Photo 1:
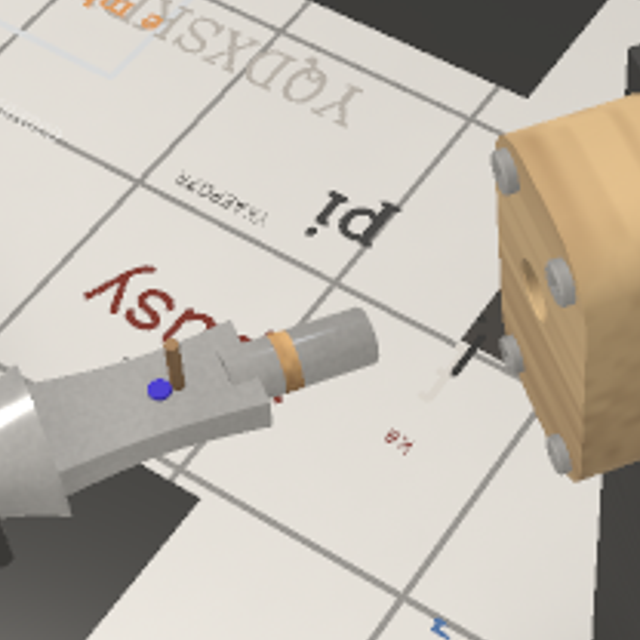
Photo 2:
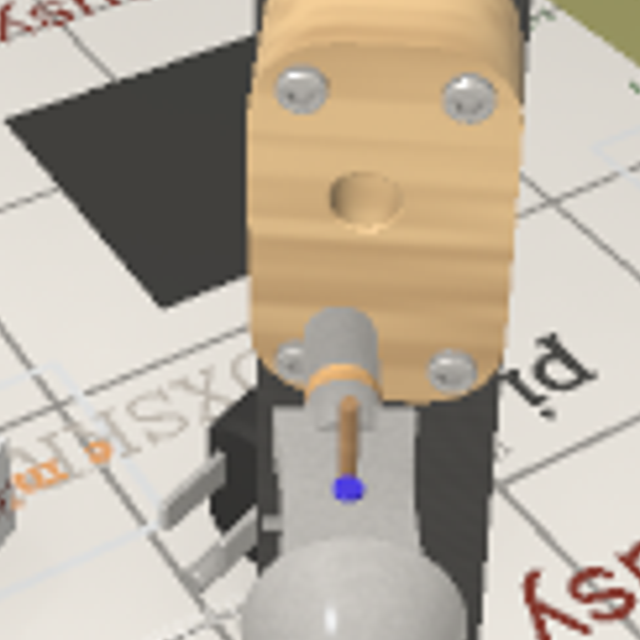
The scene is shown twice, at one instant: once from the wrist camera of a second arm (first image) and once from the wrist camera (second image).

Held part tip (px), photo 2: [340, 335]
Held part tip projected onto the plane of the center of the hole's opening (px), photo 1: [529, 281]
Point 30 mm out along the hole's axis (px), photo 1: [288, 371]
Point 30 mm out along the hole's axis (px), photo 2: [348, 412]
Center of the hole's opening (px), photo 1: [534, 290]
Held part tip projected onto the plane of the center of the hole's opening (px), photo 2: [351, 200]
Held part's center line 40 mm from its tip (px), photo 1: [23, 447]
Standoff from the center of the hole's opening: 20.1 mm
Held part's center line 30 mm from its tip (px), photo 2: [350, 556]
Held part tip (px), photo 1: [367, 334]
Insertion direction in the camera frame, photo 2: [0.12, -0.52, 0.85]
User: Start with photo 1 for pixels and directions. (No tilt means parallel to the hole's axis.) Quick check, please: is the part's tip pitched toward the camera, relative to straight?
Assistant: No
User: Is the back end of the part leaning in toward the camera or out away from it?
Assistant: toward
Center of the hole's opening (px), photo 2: [365, 201]
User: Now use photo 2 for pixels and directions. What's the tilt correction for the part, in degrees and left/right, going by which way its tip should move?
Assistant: 5° right
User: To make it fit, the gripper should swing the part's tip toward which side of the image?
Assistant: Right
